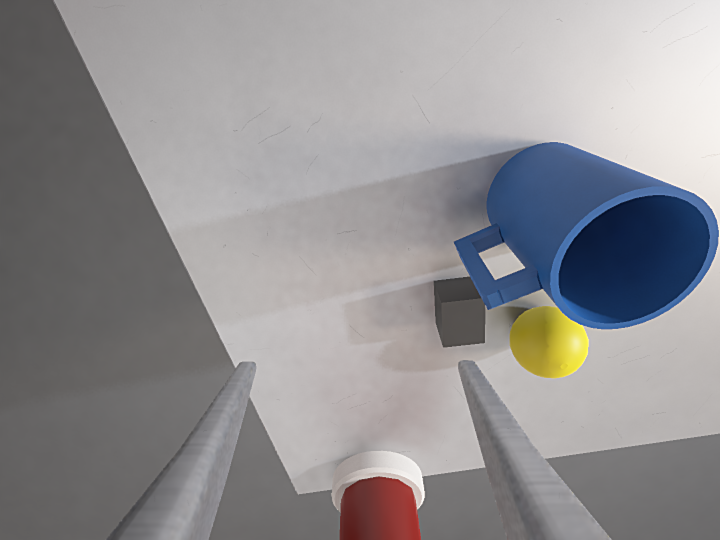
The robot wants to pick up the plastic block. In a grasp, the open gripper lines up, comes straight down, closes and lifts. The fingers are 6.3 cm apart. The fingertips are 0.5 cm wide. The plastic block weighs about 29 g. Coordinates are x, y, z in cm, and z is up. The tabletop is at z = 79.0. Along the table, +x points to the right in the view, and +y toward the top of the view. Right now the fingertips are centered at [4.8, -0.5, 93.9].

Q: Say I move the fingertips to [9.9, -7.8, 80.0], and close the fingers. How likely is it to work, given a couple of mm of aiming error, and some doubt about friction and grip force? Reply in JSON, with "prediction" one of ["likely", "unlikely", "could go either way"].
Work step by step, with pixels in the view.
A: Open fingertips: [384, 309] and [471, 308]
Their height above the table: 1.0 cm
Way in: a finger hits the plastic block at [484, 322].
Answer: {"prediction": "unlikely"}

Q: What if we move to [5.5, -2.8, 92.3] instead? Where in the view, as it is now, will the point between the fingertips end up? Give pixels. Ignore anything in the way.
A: [375, 381]

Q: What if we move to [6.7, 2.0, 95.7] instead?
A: [438, 335]

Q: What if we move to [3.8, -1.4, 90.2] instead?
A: [334, 319]

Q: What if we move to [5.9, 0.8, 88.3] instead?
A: [383, 249]

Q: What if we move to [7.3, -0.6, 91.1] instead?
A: [423, 315]

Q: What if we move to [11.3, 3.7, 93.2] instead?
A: [591, 229]

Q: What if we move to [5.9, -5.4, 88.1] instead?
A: [380, 358]

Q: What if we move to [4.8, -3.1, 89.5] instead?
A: [357, 341]
